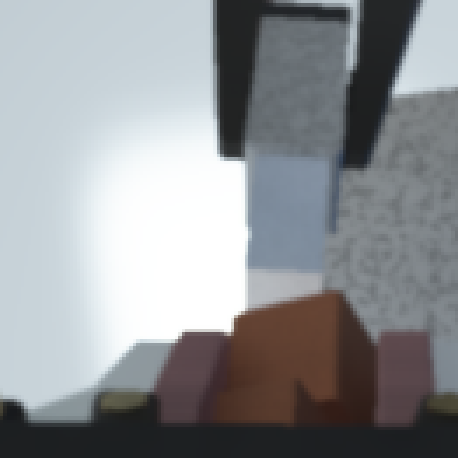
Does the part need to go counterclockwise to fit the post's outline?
No
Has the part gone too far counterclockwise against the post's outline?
Yes
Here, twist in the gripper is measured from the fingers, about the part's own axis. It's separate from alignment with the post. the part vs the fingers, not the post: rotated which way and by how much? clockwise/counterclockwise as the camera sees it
counterclockwise, 21°
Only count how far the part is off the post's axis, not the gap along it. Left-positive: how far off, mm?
-4.4 mm
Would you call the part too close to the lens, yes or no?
Yes
